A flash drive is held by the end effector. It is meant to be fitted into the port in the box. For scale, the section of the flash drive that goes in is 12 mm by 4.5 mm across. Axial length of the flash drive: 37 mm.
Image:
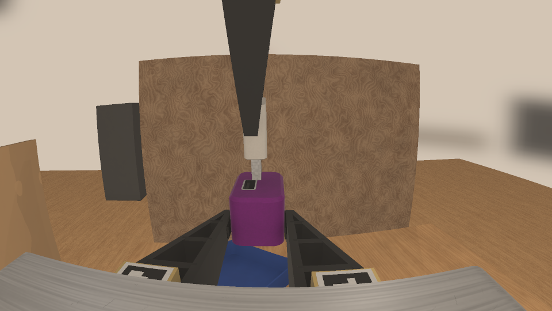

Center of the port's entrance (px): (249, 184)
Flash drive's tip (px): (256, 174)
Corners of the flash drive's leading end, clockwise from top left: (252, 169), (261, 169), (261, 180), (251, 180)
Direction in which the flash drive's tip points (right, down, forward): [0.00, 0.92, 0.39]
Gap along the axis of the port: 3 mm
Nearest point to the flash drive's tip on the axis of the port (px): (249, 179)
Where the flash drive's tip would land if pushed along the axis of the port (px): (257, 179)
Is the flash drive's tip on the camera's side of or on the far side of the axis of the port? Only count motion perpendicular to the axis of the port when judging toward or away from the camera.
Far side
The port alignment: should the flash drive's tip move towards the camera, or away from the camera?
Towards
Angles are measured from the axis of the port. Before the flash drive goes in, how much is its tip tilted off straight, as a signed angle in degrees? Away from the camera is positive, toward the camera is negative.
+8.9°
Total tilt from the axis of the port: 8.9°
